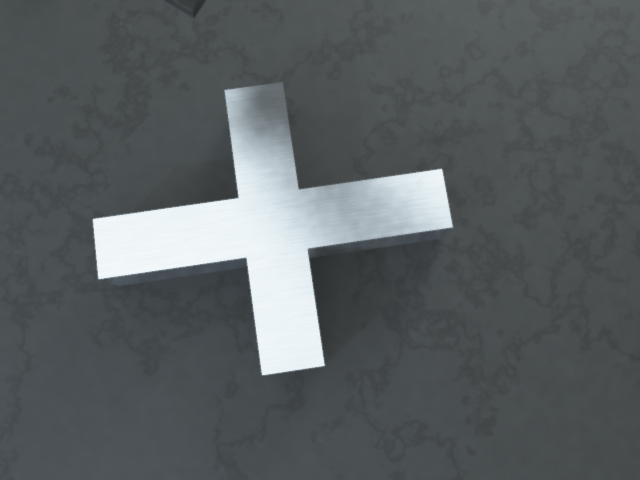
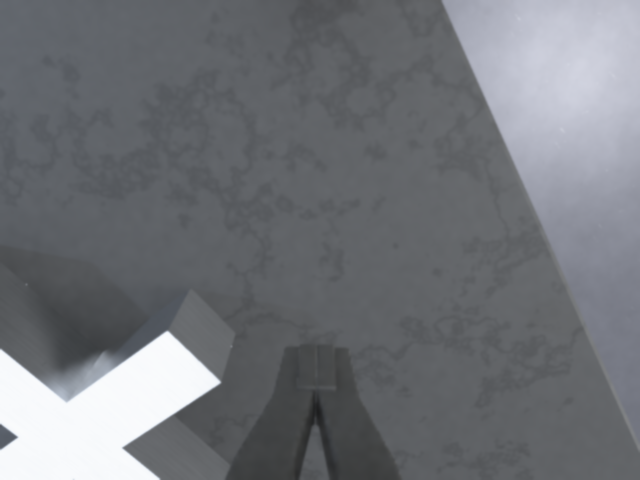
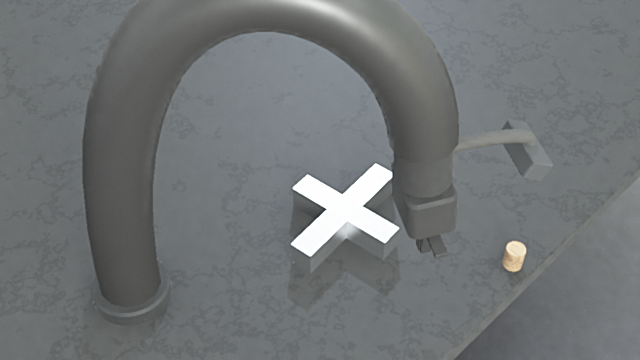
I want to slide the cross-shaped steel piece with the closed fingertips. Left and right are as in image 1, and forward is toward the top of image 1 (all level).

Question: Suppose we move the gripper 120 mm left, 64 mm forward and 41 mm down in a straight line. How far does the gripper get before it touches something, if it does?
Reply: About 115 mm
